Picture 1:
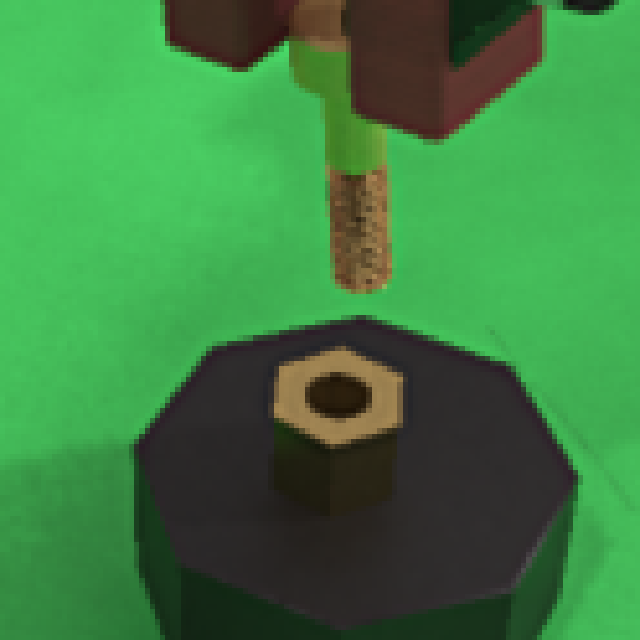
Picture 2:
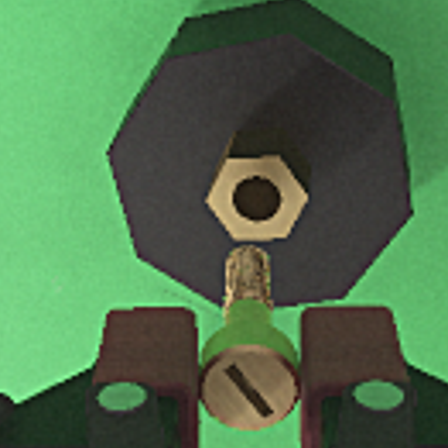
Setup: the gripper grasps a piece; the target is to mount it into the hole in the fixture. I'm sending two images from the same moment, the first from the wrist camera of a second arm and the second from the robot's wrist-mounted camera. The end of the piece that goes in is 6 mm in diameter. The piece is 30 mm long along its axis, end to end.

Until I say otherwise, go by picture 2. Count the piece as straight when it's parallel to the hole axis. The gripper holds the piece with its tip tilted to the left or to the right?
The tip is tilted to the left.
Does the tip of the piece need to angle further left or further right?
Further right
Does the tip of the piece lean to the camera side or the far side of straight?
It leans to the far side, by 2°.
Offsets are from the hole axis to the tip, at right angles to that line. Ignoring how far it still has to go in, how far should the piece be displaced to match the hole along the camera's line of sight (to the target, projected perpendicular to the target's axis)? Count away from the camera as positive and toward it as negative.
-2.8 mm
